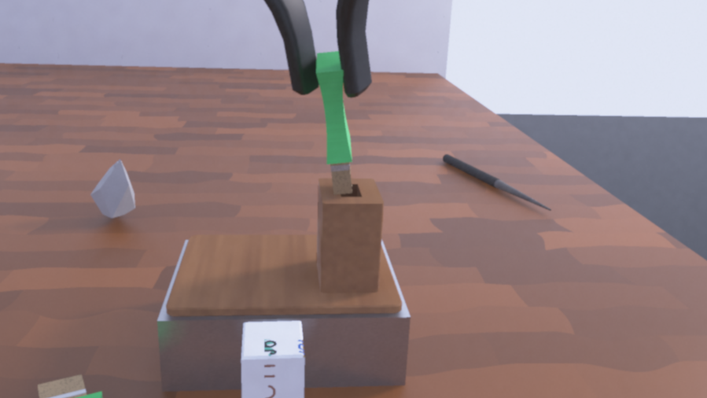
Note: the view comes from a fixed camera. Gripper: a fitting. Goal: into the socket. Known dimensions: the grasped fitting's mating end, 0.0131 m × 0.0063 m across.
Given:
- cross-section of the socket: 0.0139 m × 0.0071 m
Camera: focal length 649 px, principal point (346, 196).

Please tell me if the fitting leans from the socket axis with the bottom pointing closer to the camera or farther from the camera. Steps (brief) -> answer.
Bottom at (342, 185)
30 mm back along its center line: (334, 103)
If it were straight, that would be at (345, 99)
The difference has a component of 2.8 px closer to the camera
At about 0.59 px/mm, that's 2.8 / 0.59 = 4.7 mm
Its rear end leans asin(4.7 / 30) = 9° that way, so its bottom points farther from the camera
Final answer: farther
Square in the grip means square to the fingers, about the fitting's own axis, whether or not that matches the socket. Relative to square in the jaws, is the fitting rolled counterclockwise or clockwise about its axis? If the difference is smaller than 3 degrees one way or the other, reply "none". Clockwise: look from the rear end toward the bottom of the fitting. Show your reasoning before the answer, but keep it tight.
Across its bottom, its midline runs from (334, 186) to (351, 184)
Square in the fingers, that would run from (335, 184) to (350, 186)
So it's rolled about 31° counterclockwise
Final answer: counterclockwise
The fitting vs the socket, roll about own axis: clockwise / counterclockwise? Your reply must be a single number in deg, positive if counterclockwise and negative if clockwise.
-4
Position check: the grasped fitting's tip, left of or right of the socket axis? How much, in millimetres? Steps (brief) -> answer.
Bottom at (342, 185), socket at (349, 190)
Gap along the axis ≈ 1.7 mm
Pushed straight in, it lands at (342, 190)
Its miss has a component of 7.2 px left
Scale that way ≈ 2.89 px/mm
Offset = 7.2 / 2.89 = 2.5 mm
Final answer: left, 2.5 mm
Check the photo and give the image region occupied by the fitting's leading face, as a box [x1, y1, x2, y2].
[333, 176, 351, 194]
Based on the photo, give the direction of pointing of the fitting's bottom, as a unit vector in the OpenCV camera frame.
[0.09, 0.88, 0.47]
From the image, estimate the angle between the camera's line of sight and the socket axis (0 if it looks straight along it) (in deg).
71 degrees
